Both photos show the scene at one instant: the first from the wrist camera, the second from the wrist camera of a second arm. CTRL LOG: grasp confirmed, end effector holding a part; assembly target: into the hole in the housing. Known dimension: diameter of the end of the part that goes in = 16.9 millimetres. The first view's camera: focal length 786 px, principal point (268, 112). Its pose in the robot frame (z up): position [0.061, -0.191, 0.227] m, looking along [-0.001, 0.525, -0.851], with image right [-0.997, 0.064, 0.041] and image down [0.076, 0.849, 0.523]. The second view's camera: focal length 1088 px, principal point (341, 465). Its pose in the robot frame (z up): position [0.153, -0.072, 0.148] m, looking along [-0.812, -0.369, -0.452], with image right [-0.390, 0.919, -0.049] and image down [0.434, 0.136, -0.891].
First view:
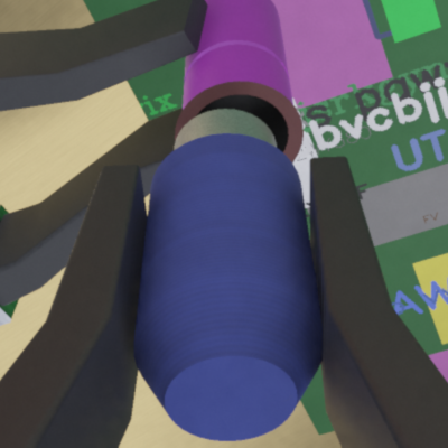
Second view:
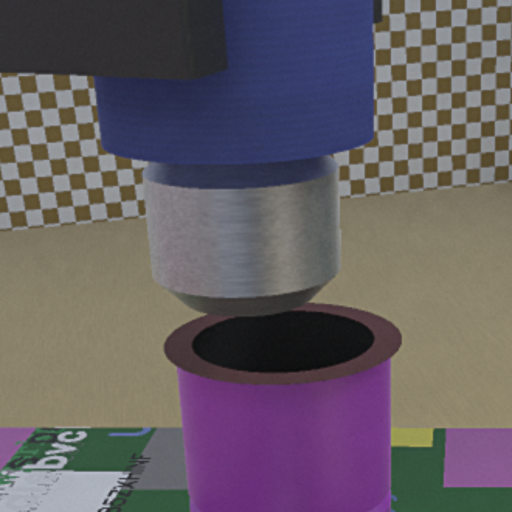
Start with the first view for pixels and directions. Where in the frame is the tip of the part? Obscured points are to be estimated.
(225, 143)
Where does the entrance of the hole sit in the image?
(239, 136)
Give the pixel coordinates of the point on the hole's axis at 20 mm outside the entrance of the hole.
(243, 210)
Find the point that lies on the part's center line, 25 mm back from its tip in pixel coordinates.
(227, 245)
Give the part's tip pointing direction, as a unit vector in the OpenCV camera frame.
[-0.06, -0.54, 0.84]
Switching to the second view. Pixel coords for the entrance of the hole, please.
(283, 339)
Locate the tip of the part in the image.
(248, 295)
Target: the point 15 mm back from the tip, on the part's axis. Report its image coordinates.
(238, 125)
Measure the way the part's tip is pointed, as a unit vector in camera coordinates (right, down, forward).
[0.02, 0.89, 0.45]
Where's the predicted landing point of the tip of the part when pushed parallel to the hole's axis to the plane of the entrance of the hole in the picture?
(251, 345)
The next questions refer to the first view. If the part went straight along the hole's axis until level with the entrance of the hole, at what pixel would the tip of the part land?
(225, 127)
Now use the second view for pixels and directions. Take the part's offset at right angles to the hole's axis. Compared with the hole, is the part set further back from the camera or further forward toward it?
Further forward
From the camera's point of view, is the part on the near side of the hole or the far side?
The near side.
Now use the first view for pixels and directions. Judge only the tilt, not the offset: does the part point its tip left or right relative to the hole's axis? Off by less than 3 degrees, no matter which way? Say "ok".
ok
